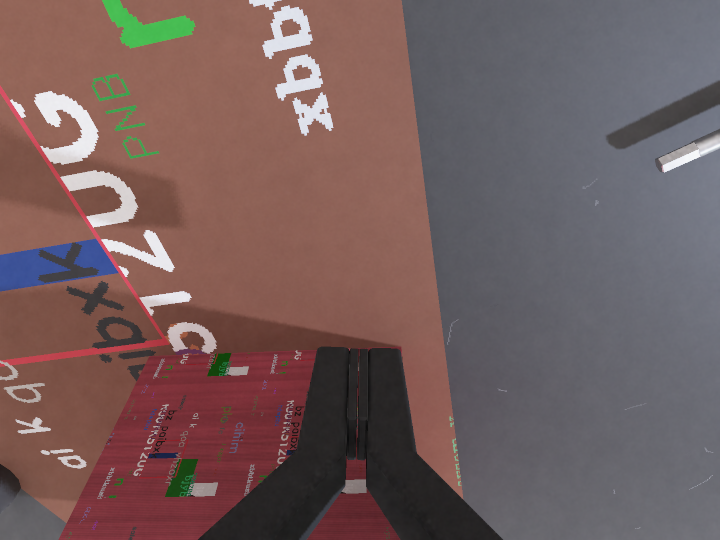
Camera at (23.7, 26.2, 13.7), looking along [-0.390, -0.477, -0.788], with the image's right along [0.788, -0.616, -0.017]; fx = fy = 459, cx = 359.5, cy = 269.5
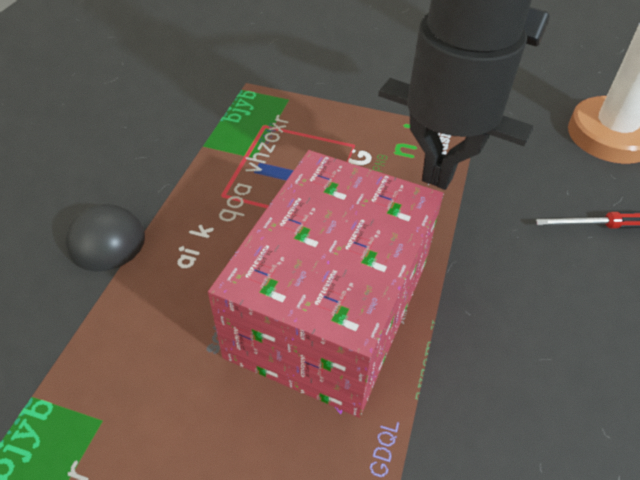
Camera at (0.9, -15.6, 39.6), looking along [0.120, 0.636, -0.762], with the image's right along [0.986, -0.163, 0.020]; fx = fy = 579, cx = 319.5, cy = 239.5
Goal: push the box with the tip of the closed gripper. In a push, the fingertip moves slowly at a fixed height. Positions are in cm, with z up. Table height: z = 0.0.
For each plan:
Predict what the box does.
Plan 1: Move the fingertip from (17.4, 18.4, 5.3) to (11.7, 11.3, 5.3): It slides, and turns clockwise by about 10° (seen from above).
